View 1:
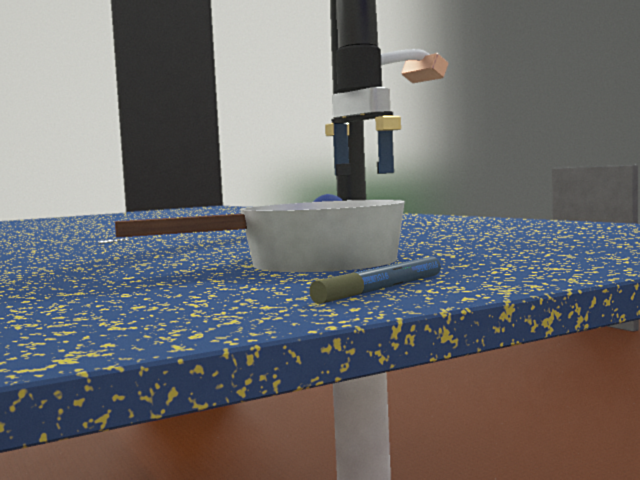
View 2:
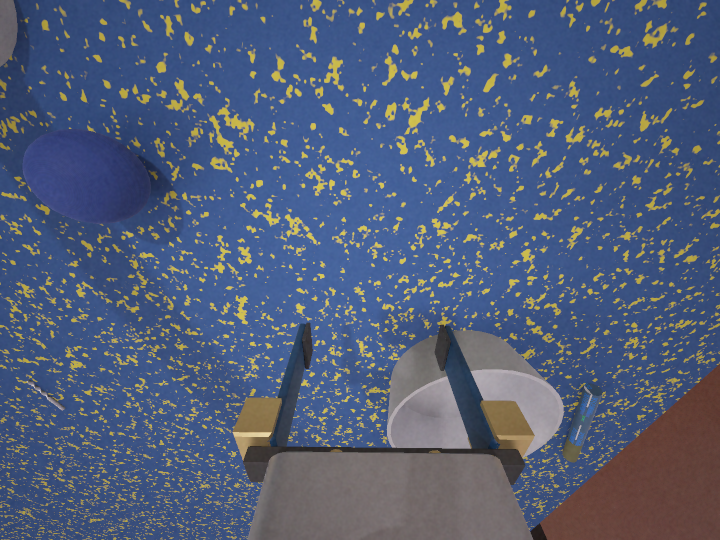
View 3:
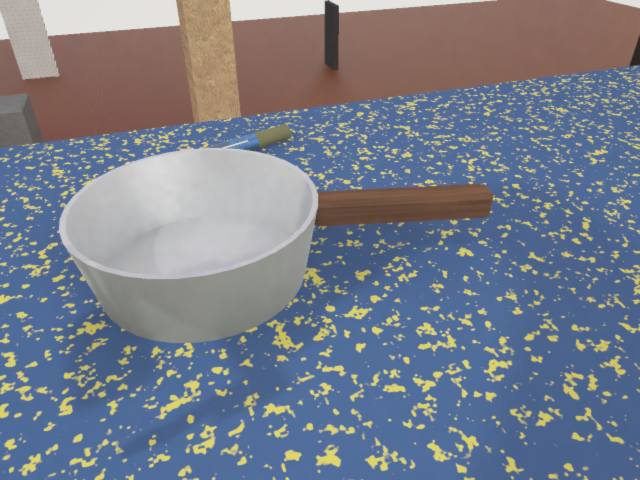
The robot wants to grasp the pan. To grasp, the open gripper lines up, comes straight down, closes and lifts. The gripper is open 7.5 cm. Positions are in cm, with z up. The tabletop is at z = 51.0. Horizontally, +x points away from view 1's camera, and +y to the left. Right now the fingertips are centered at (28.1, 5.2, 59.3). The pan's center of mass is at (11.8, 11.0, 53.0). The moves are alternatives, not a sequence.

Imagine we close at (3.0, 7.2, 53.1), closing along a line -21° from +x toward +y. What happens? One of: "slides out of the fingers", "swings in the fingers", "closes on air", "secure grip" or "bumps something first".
bumps something first

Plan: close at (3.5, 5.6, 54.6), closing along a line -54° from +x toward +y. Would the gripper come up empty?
Yes
